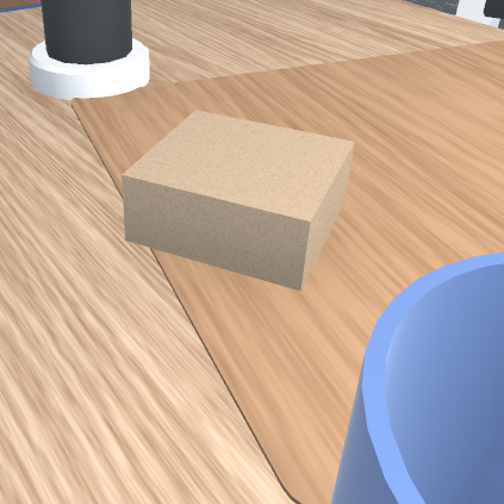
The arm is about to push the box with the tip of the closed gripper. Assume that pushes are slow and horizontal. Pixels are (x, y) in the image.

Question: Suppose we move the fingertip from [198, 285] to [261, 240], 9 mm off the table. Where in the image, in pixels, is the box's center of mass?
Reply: [242, 190]

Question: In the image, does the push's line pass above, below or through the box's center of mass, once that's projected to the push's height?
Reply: Below it

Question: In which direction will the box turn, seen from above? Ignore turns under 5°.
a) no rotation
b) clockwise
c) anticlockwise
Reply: c
